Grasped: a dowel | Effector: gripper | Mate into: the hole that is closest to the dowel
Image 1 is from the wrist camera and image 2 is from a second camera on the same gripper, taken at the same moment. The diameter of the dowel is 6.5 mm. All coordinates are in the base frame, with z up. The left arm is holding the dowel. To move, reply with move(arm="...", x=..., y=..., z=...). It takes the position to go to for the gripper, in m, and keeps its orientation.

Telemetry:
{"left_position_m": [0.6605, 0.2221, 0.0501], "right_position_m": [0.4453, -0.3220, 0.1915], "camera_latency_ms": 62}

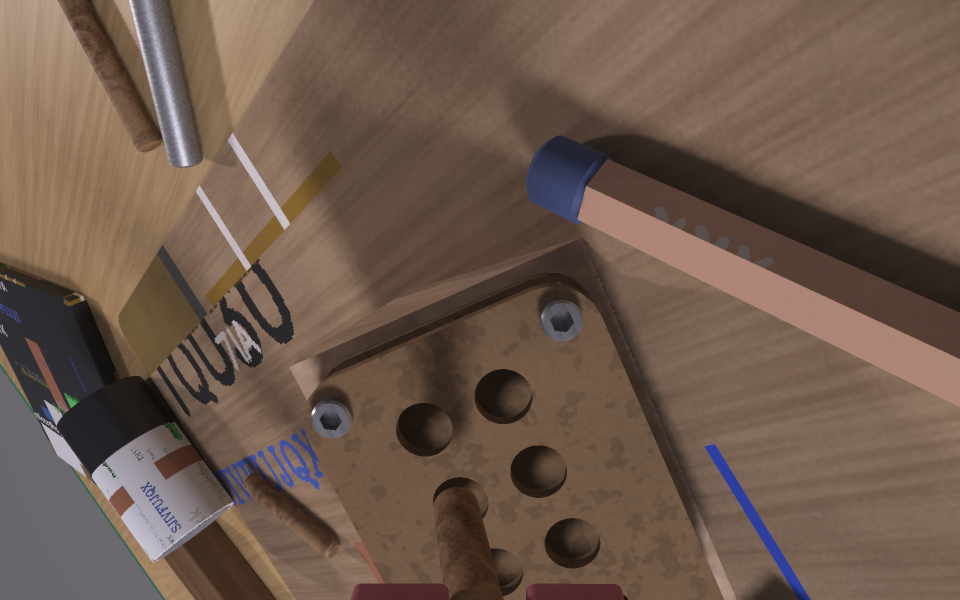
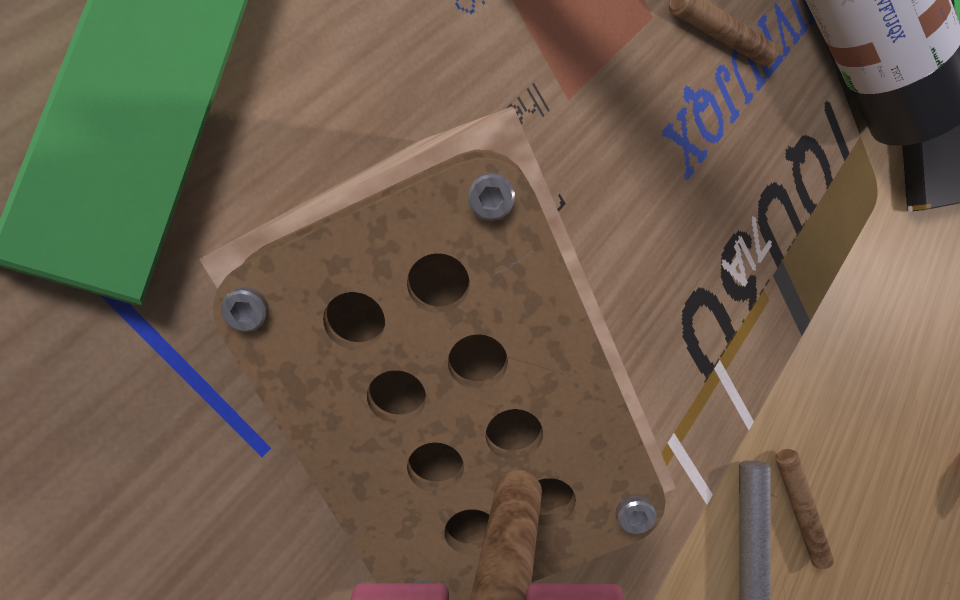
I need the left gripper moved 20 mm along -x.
move(arm="left", x=0.6405, y=0.2221, z=0.0501)
